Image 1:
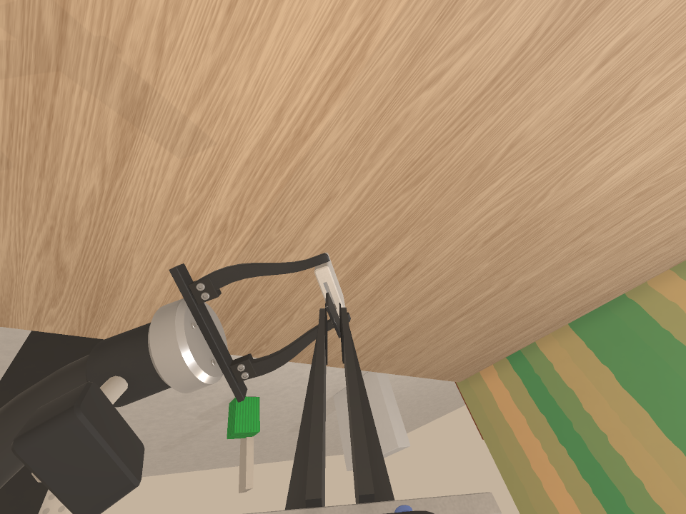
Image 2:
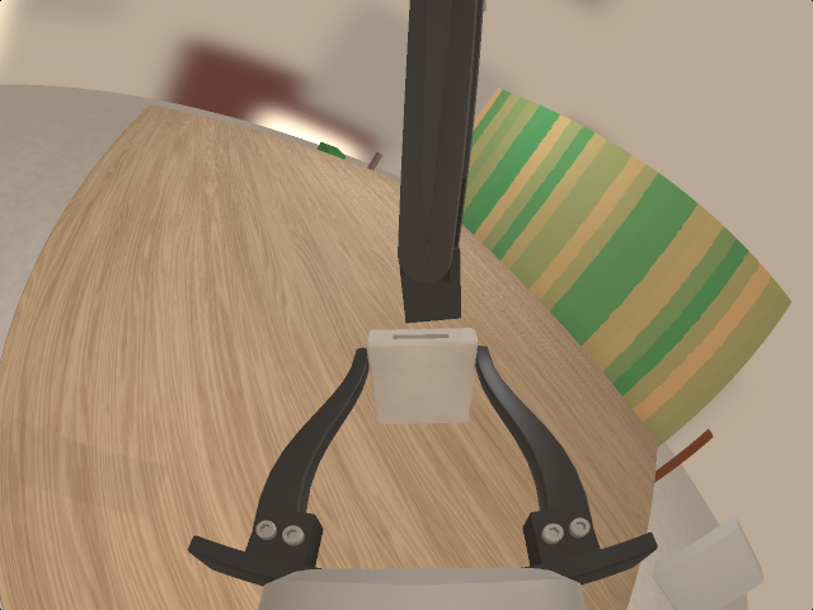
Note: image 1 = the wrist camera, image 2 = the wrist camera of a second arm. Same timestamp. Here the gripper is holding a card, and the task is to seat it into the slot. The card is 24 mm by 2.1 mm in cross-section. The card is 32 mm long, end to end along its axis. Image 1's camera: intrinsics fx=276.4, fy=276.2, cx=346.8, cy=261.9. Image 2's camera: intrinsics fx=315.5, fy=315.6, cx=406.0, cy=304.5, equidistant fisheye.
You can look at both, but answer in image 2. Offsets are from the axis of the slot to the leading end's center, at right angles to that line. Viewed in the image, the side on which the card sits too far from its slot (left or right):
Right

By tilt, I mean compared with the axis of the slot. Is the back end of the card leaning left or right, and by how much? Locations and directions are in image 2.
Left, 2.9°

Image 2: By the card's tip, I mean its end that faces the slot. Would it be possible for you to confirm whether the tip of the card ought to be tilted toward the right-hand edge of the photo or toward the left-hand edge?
It ought to be tilted toward the left-hand edge.

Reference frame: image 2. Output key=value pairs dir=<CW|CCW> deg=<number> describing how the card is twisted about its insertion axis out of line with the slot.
dir=CCW deg=3.1

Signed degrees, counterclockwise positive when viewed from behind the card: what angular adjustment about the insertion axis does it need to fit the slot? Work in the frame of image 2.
-3.1

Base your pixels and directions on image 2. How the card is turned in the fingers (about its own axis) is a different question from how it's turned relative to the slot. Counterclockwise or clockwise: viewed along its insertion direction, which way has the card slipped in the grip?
It has slipped counterclockwise in the grip.

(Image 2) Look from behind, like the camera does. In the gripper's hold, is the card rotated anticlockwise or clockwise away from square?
It's rotated anticlockwise by 20.3 degrees.
